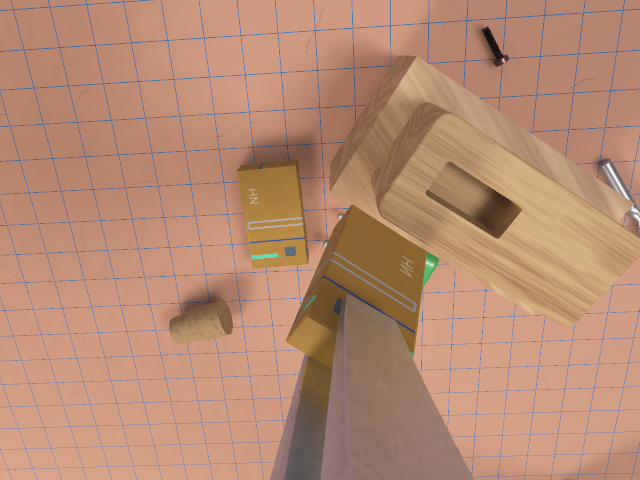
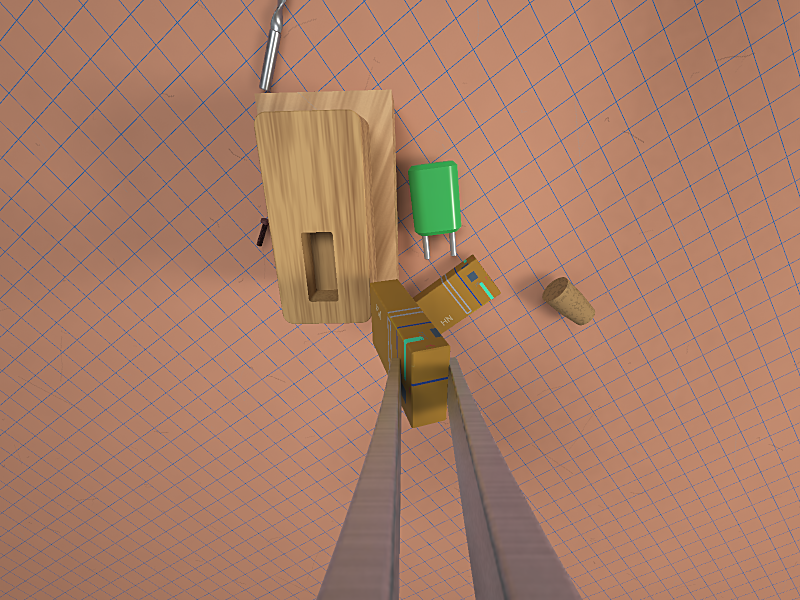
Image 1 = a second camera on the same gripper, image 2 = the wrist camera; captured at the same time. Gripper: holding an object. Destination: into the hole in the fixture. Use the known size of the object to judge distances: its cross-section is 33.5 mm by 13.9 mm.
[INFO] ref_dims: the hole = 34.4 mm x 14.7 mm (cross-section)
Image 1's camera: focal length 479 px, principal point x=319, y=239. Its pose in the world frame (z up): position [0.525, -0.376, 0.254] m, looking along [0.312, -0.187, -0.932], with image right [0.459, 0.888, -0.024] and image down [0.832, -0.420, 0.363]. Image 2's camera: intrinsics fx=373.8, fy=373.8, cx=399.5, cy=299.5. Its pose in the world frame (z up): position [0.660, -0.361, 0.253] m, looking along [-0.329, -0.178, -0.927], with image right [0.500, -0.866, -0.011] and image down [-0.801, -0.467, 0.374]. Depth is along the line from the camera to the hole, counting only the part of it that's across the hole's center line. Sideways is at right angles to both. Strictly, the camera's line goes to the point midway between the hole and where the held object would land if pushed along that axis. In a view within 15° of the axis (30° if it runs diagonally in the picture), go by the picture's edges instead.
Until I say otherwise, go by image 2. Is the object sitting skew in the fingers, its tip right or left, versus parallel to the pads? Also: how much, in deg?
Left, 18°
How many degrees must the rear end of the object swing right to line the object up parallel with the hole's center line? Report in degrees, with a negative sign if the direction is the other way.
-18
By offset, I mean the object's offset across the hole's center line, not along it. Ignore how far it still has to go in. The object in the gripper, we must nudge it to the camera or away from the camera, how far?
To the camera, 8.7 mm.
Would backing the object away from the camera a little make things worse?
Yes
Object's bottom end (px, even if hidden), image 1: x=379, y=240
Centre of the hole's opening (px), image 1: x=474, y=201
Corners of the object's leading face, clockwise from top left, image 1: x=352, y=204, x=426, y=252, x=405, y=273, x=334, y=228
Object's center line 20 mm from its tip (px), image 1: x=371, y=272
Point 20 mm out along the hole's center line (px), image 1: x=490, y=218
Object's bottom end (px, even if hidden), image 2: x=384, y=312
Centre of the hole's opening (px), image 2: x=320, y=268
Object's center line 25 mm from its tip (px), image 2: x=400, y=338
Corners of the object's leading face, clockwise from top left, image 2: x=370, y=283, x=397, y=279, x=398, y=338, x=373, y=342
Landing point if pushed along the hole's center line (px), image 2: x=385, y=309
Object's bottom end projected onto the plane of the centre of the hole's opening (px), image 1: x=379, y=236
